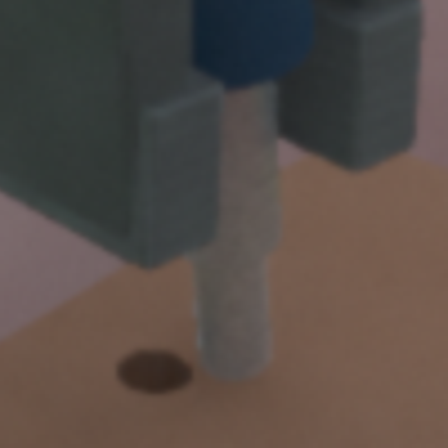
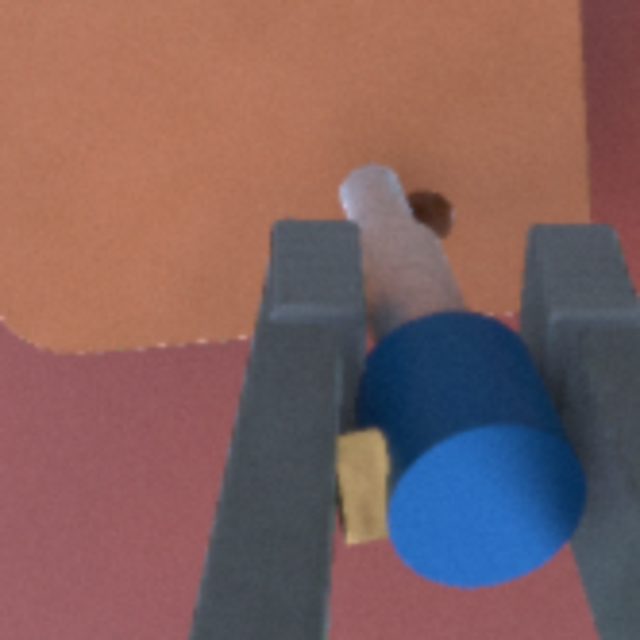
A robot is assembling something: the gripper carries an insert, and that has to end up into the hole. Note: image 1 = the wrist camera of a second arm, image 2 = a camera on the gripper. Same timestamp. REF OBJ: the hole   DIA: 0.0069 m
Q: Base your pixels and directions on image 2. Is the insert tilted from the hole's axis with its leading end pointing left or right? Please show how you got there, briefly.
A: Leading end at (369, 189)
30 mm back along its center line: (433, 360)
If it were straight, that would be at (385, 362)
The difference has a component of 47.3 px right
At about 10.8 px/mm, that's 47.3 / 10.8 = 4.4 mm
Its rear end leans asin(4.4 / 30) = 8° that way, so its leading end points left
Answer: Left
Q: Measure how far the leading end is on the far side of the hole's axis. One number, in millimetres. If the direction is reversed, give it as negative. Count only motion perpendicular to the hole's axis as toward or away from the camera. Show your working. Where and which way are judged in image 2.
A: Image 2: leading end at (369, 189), hole at (423, 218)
Image 1: leading end at (235, 358), hole at (154, 371)
Let g be the gap along the axis, d the offset away from image 2's camera, and s the offset to the right in image 2
s ≈ -5.5 mm
In image 2 it looks -3.9 mm out along the axis: 0.55 g + 0.84 d + 0.02 s = -3.9
In image 1 it looks 1.3 mm out along the axis: 0.84 g + 0.33 d - 0.44 s = 1.3
Solving: g = 0.6 mm, d = -4.9 mm
Answer: -4.9
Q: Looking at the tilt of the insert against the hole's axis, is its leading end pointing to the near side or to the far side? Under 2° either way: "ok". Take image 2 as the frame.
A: ok
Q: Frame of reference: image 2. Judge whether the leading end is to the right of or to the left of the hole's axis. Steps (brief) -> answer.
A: Leading end at (369, 189), hole at (423, 218)
Gap along the axis ≈ 0.6 mm
Pushed straight in, it lands at (369, 186)
Its miss has a component of 50.4 px left
Scale that way ≈ 9.1 px/mm
Offset = 50.4 / 9.1 = 5.5 mm
Answer: Left
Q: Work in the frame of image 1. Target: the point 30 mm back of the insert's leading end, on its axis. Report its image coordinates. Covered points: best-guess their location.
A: (216, 78)
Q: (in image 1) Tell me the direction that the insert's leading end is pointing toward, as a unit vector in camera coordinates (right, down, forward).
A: [0.03, 0.90, 0.44]
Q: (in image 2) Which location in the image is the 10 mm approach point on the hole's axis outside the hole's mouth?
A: (431, 270)
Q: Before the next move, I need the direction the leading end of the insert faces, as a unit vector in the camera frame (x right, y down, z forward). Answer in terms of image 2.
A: [-0.15, -0.39, 0.91]
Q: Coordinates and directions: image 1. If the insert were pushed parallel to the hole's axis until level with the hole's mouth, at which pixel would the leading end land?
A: (235, 364)
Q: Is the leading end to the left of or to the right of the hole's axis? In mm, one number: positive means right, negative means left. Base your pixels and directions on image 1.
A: 7.2
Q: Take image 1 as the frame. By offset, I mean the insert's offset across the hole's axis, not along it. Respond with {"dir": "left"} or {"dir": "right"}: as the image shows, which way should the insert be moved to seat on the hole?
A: {"dir": "left"}
